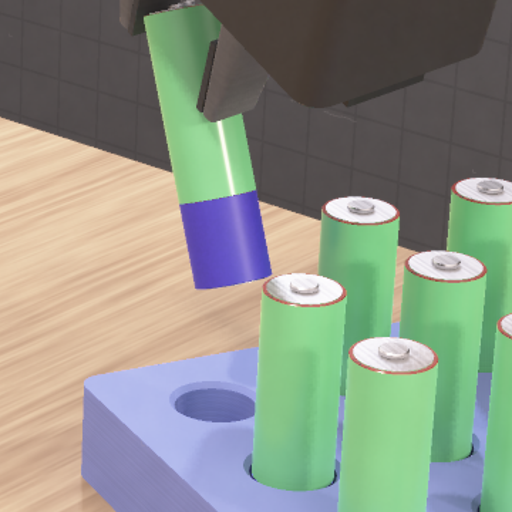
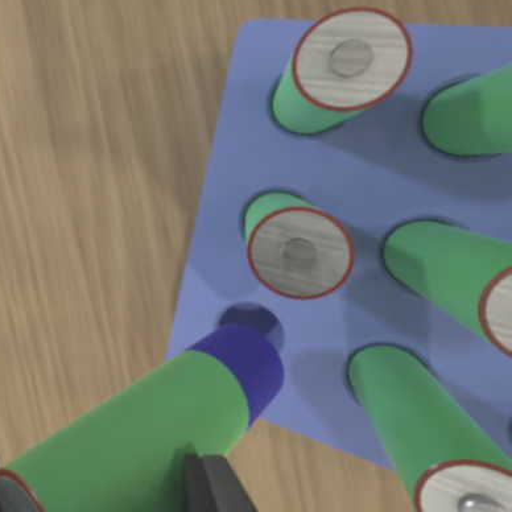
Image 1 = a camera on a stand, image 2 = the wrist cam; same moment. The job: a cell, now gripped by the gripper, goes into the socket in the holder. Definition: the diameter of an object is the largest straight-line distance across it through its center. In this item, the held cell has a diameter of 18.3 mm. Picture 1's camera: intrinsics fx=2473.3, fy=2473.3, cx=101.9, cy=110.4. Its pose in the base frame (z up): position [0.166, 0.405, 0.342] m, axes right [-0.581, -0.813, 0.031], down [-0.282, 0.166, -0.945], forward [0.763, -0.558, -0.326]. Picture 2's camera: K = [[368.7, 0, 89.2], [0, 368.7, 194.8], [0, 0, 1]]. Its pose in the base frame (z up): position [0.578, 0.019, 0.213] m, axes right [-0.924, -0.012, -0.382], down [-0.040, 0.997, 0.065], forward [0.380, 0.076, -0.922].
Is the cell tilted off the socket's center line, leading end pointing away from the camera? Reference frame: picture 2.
yes
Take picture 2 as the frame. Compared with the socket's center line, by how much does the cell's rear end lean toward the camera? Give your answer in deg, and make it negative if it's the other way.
2
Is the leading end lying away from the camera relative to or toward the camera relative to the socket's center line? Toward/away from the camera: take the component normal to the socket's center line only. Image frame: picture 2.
toward
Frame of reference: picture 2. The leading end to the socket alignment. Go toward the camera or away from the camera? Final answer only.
away
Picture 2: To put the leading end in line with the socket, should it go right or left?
right
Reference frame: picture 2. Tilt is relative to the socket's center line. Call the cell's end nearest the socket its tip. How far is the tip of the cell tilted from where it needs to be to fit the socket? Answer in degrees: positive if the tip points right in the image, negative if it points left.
+22°
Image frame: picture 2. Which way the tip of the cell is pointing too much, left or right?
It points too much to the right.
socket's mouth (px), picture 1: (216, 401)
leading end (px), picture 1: (233, 282)
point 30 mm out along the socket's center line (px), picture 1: (222, 283)
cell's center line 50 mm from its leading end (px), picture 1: (193, 71)
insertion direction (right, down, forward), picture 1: [-0.03, 0.95, 0.33]
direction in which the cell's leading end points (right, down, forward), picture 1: [0.19, 0.98, 0.00]
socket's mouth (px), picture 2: (250, 334)
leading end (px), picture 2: (244, 361)
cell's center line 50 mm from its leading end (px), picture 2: (105, 481)
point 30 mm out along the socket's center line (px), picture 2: (252, 386)
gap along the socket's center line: 28.4 mm
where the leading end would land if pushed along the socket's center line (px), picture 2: (243, 317)
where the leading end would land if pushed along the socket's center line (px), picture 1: (228, 393)
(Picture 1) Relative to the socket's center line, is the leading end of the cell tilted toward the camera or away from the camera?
toward
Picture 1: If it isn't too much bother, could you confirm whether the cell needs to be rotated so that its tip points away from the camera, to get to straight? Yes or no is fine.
Yes
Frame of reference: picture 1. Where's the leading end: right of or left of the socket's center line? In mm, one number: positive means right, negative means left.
2.7
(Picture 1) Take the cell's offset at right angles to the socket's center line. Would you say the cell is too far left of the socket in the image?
No
